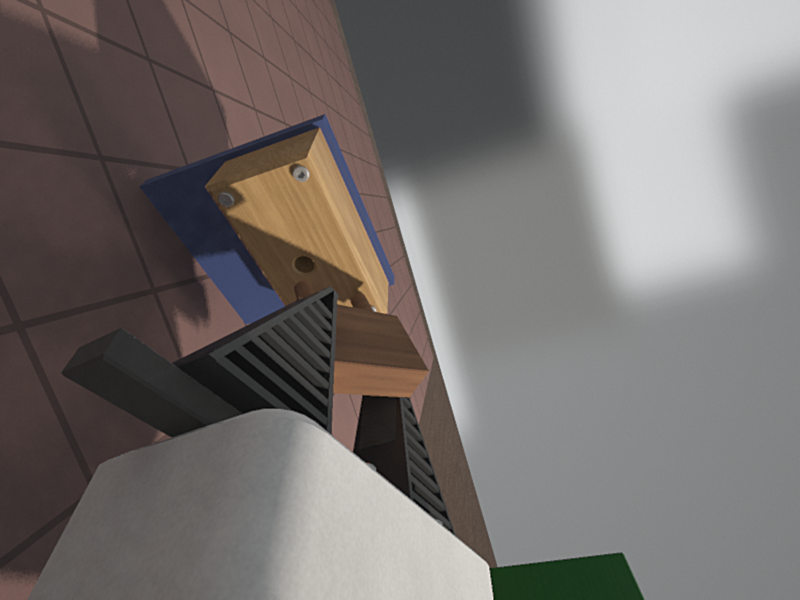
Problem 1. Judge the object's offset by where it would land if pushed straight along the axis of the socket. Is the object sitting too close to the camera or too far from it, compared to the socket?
Too close

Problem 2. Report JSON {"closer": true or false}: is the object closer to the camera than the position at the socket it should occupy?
{"closer": true}

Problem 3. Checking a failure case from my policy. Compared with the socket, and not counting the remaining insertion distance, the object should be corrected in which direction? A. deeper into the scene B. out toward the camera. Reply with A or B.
A

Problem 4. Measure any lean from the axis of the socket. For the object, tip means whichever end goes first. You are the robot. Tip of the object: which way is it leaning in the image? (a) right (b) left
b

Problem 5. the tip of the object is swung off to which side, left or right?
left

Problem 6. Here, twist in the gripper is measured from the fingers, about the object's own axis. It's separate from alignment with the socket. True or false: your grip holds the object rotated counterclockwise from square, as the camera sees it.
True

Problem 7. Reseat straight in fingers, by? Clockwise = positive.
+32°

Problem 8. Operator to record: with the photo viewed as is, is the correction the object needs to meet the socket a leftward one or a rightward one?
Leftward

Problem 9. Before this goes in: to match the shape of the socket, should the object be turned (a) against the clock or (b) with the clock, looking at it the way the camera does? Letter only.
b

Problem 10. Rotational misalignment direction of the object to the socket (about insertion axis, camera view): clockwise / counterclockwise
counterclockwise

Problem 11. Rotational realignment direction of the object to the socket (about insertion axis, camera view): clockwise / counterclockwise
clockwise
